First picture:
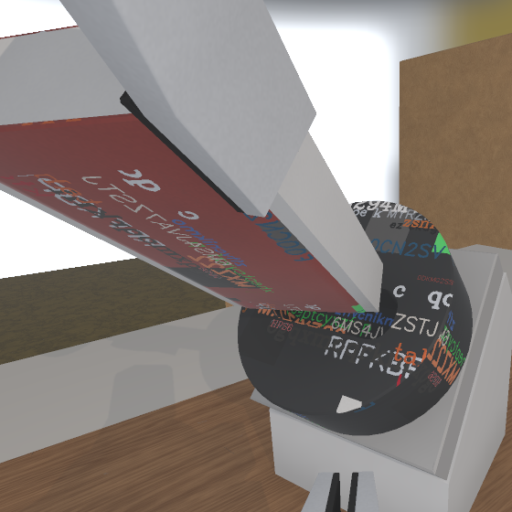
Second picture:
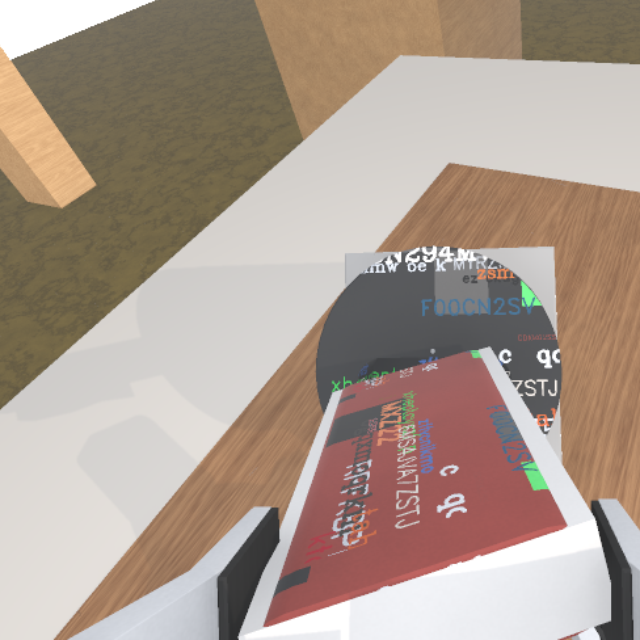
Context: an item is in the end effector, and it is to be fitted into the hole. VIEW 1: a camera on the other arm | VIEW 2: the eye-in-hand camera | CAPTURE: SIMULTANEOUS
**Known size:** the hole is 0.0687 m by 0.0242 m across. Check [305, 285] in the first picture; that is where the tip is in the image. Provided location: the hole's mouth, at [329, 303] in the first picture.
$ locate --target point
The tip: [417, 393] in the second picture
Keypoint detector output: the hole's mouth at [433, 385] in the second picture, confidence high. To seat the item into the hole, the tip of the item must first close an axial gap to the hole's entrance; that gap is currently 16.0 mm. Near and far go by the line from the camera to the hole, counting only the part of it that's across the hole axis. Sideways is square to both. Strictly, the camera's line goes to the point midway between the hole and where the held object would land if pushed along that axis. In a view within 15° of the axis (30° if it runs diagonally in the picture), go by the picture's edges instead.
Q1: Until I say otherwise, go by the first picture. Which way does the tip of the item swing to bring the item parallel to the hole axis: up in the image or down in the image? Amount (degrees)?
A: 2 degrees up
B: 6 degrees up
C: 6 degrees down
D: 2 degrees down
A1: D
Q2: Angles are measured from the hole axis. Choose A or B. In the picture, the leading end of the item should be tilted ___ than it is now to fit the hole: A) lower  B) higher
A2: A
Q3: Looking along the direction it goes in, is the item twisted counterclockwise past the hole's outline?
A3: Yes.
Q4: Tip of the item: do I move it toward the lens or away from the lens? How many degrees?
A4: Toward the lens, 16°
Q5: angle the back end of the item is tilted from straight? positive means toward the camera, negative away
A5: +16°
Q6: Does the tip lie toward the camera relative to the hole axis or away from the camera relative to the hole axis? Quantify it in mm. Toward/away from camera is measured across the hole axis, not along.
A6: 3 mm away
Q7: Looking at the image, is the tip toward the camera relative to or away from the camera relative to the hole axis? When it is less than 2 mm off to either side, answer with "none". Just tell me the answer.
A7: Away
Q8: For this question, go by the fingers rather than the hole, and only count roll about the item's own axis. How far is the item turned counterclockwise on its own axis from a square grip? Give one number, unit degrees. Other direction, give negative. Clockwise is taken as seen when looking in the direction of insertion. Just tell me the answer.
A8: 13
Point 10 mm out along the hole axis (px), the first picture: [318, 293]
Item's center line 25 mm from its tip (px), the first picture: [281, 265]
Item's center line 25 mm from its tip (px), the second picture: [419, 417]
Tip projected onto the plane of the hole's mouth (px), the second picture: [425, 385]
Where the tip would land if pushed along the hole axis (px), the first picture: [323, 302]
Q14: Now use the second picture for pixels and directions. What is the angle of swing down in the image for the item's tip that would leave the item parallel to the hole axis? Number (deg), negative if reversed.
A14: 8
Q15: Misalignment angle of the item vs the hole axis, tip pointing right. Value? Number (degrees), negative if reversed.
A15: -14
